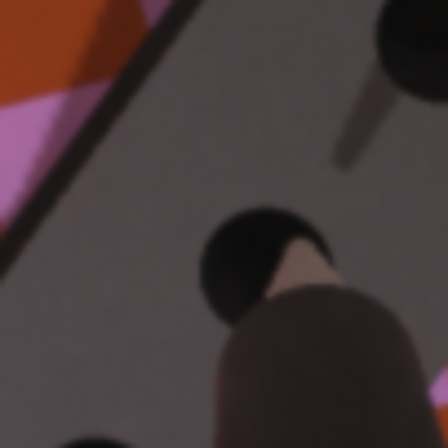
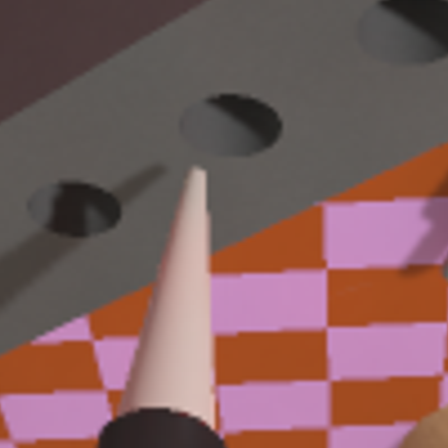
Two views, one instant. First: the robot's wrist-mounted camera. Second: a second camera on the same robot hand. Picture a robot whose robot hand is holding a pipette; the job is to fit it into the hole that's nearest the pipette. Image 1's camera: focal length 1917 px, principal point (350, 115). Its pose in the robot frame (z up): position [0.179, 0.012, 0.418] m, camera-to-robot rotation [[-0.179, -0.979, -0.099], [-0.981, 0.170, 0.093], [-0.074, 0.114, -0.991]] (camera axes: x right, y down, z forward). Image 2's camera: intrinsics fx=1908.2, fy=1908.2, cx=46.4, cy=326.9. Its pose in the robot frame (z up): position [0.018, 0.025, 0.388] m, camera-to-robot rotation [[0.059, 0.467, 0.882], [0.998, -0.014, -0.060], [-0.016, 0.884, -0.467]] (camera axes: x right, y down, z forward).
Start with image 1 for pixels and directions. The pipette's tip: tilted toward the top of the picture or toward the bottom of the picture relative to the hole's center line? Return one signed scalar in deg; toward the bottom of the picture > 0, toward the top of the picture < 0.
-0.3

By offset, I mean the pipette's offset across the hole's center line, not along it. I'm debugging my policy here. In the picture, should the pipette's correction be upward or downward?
Downward

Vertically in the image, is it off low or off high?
High

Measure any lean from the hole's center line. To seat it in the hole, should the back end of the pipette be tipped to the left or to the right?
left
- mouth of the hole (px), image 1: (266, 273)
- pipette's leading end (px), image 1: (301, 251)
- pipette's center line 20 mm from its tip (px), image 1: (313, 342)
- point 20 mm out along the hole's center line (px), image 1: (251, 362)
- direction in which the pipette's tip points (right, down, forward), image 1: [-0.06, -0.17, 0.98]
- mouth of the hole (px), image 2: (230, 126)
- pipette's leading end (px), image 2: (196, 174)
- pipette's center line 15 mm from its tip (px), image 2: (178, 317)
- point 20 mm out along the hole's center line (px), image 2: (222, 321)
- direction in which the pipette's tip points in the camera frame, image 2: [0.14, -0.84, 0.53]
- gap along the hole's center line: 3.8 mm
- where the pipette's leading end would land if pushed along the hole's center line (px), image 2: (198, 139)
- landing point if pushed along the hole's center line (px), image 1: (302, 238)
